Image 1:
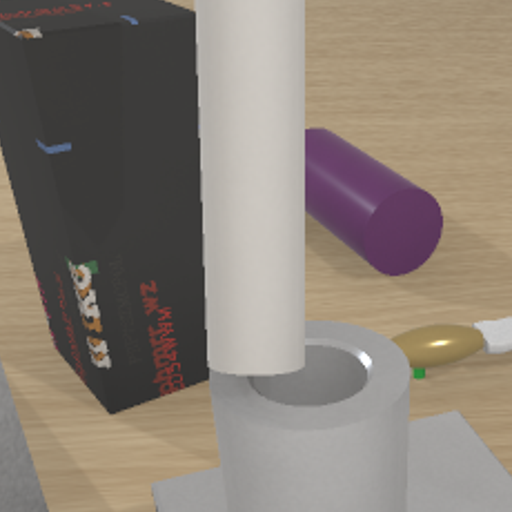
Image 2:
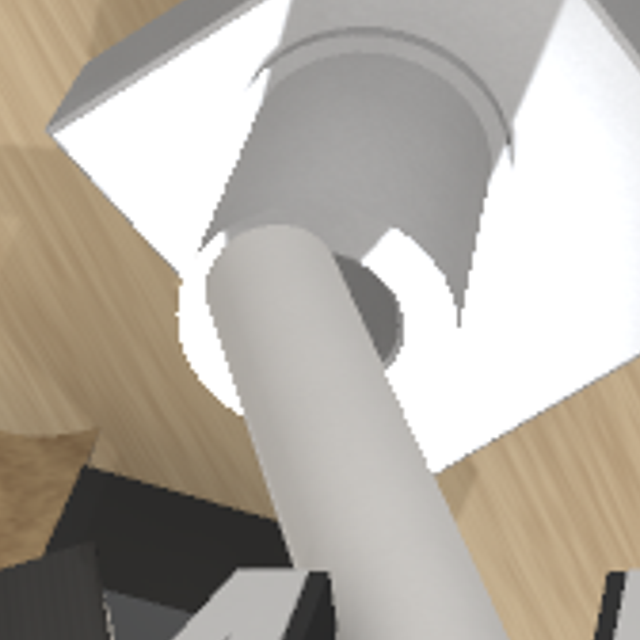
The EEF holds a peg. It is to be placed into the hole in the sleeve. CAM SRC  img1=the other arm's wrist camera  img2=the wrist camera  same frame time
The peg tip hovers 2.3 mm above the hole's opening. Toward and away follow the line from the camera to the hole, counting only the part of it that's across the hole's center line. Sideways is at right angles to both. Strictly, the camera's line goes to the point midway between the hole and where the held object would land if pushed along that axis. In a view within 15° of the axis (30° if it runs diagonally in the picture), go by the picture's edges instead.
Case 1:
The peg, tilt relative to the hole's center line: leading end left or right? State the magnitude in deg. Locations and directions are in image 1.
4 degrees left
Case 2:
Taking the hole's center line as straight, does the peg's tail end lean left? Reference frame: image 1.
no
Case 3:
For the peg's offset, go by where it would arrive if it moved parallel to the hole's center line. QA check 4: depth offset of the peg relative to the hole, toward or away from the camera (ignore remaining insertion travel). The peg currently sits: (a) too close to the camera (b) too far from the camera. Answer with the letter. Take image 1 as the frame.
a
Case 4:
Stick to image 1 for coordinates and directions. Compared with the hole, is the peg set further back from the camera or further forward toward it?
Further forward
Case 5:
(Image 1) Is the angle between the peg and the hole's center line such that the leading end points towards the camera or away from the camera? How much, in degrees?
20 degrees towards
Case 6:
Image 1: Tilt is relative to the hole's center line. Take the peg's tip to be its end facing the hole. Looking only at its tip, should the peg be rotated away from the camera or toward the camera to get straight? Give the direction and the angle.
Away from the camera, 20°
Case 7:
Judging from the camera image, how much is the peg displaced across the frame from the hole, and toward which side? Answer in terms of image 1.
6.8 mm toward the left
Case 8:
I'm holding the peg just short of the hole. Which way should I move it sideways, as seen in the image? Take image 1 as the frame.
Right.
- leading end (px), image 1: (256, 364)
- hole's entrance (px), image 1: (310, 370)
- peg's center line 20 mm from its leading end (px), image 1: (253, 201)
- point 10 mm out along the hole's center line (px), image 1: (306, 302)
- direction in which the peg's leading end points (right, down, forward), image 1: [-0.03, 0.96, 0.29]
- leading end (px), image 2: (271, 283)
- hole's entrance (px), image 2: (318, 325)
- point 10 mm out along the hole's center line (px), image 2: (300, 382)
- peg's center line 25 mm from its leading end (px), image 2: (322, 412)
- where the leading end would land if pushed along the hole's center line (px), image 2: (276, 271)
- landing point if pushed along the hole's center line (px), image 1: (258, 379)
